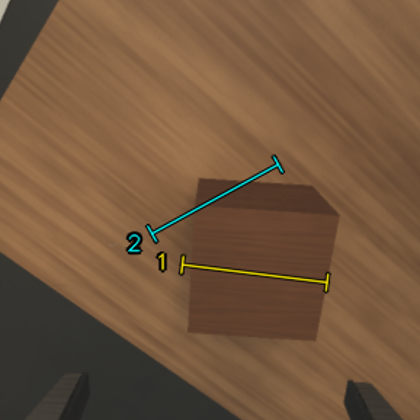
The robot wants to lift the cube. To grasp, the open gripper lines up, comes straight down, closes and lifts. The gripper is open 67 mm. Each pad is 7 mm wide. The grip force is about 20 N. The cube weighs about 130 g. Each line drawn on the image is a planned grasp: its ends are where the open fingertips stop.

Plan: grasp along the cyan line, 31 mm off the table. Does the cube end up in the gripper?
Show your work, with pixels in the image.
Open fingertips: [152, 233] and [278, 164]
Way in: clear.
The fingers overlap it by 29 mm from their tips.
They meet a corner or a slope.
That's too steep for friction to hold.
Answer: No
